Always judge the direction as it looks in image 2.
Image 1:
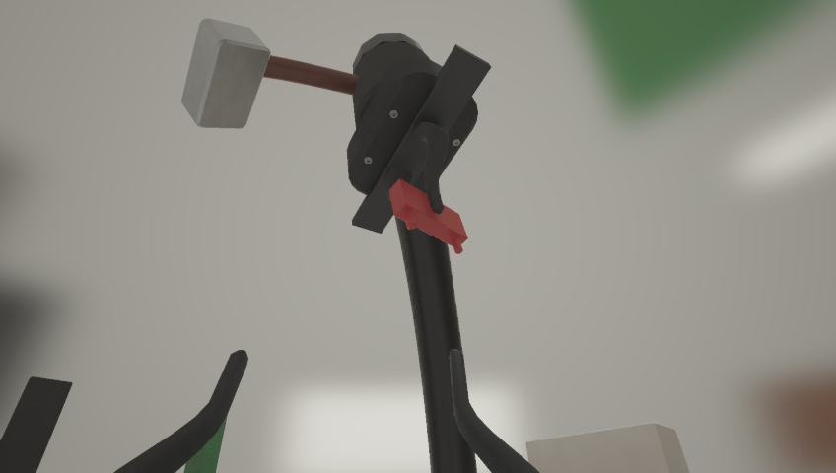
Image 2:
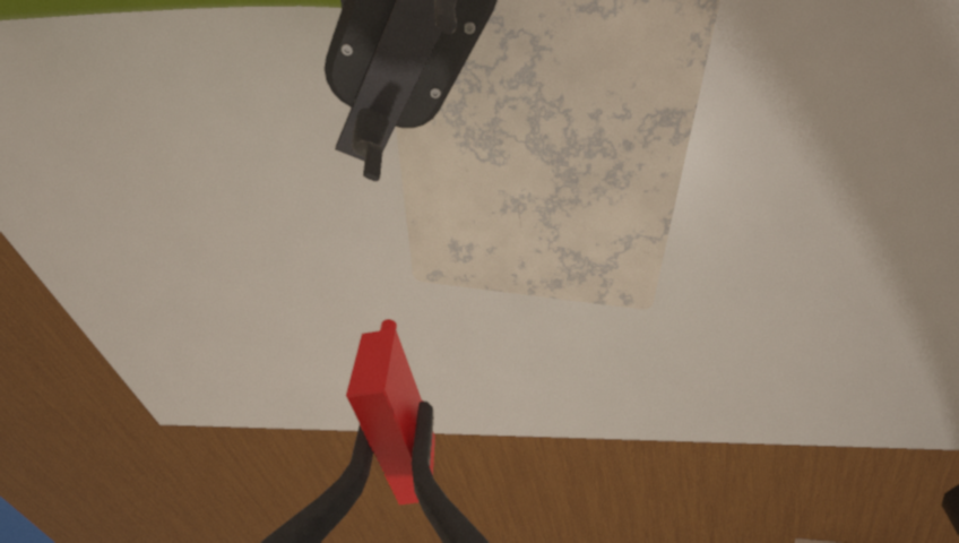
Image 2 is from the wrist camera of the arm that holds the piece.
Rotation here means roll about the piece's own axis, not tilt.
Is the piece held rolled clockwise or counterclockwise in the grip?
Counterclockwise
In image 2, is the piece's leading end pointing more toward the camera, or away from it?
Away
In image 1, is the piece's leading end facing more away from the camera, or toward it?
Toward
